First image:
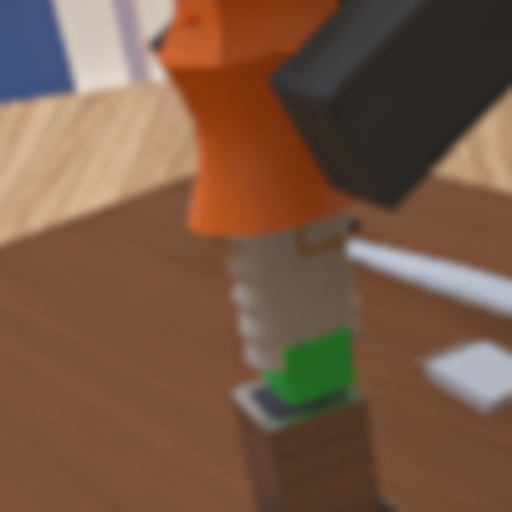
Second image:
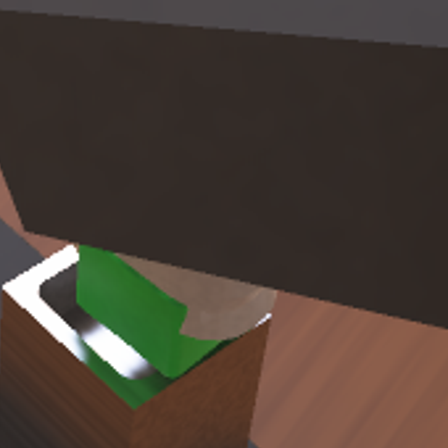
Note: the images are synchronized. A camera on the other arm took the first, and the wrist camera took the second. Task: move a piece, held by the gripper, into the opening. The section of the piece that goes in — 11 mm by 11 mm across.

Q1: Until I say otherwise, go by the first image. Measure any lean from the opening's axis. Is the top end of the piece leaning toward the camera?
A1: Yes

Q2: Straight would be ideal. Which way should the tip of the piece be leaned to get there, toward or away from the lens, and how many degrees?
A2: Toward the lens, 2°

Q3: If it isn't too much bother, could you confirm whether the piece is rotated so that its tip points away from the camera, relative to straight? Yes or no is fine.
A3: Yes

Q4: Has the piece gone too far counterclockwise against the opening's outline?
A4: Yes

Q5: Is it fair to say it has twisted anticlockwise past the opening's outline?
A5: Yes

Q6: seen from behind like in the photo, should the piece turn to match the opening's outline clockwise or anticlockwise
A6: clockwise

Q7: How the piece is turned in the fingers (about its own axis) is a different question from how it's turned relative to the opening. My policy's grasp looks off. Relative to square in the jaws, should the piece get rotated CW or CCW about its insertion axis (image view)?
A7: CCW

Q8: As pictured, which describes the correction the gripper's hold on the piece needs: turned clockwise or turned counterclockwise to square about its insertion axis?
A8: It needs to be turned counterclockwise.

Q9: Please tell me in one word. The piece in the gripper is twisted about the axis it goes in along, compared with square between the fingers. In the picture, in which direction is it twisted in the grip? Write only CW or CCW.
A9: CW

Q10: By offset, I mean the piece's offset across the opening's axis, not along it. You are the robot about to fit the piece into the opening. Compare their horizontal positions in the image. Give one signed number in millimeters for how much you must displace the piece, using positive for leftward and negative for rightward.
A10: +2 mm

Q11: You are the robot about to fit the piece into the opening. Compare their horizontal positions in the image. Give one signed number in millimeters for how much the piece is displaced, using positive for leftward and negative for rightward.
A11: -2 mm

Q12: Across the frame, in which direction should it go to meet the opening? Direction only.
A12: left

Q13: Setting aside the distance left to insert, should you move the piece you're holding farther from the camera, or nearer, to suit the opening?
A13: Nearer

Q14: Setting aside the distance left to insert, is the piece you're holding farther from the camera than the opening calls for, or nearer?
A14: Farther

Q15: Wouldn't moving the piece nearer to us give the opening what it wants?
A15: Yes
